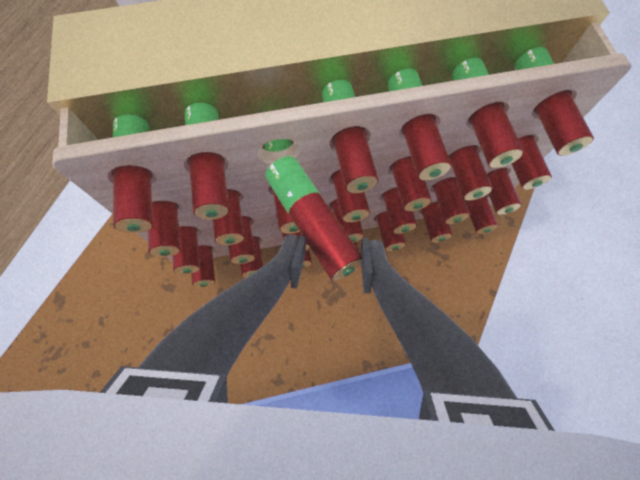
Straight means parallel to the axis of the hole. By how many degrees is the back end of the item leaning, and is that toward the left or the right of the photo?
20°, toward the right.
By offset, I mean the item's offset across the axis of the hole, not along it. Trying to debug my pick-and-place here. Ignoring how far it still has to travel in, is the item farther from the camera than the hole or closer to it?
Closer
